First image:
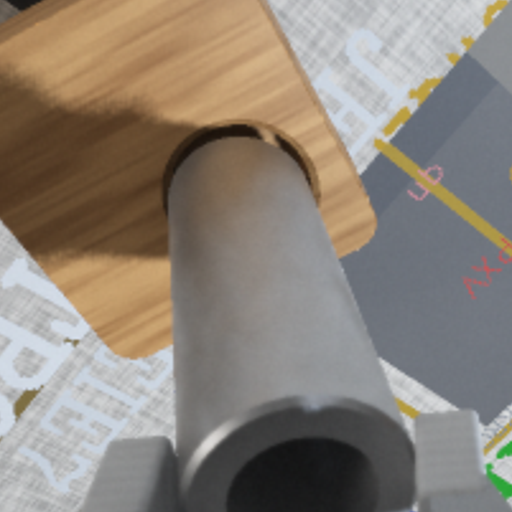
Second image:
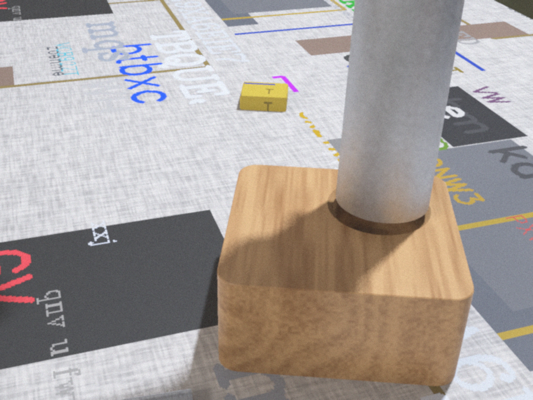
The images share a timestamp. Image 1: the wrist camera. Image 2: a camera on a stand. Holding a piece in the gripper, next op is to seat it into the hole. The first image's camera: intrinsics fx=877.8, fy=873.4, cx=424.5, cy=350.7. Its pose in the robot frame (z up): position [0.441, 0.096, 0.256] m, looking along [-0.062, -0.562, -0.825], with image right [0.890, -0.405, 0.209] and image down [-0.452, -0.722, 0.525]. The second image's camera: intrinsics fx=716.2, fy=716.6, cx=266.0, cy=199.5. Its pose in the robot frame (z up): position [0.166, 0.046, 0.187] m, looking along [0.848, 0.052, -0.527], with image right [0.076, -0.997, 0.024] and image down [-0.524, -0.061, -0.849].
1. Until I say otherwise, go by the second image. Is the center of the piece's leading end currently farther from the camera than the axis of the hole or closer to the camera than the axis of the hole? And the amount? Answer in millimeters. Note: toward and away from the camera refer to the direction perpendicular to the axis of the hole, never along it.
Closer, 0.9 mm
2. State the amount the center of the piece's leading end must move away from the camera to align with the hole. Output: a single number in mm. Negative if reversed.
0.9
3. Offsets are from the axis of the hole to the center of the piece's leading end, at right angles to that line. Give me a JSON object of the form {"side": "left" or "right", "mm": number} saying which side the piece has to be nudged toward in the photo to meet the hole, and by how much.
{"side": "left", "mm": 0.9}
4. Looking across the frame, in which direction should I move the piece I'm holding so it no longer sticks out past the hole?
To the left.
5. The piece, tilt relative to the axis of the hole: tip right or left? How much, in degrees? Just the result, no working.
0°
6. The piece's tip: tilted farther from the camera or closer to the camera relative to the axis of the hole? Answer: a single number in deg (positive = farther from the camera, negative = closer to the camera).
-3
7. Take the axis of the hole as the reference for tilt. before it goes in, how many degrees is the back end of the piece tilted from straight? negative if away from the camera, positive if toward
-3°
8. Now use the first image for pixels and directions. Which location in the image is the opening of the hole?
[242, 195]
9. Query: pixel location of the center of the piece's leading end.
[241, 205]
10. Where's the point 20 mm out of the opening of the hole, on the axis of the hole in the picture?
[245, 227]
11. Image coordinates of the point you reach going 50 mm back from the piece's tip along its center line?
[260, 295]
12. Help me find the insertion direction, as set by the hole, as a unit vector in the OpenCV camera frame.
[-0.21, -0.52, 0.83]
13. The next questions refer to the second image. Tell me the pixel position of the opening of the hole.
[378, 206]
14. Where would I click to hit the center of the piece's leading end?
[382, 199]
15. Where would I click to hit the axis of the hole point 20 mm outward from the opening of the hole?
[384, 160]
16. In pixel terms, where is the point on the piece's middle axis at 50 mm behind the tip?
[398, 74]
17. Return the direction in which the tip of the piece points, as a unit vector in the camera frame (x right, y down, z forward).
[-0.04, 0.87, 0.49]
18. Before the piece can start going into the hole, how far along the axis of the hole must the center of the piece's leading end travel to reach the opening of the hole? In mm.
3.7 mm
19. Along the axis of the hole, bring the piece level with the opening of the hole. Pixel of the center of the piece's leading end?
[380, 207]
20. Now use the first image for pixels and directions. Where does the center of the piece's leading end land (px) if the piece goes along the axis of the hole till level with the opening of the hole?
[240, 199]
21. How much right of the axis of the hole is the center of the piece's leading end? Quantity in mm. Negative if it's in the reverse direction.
-0.6
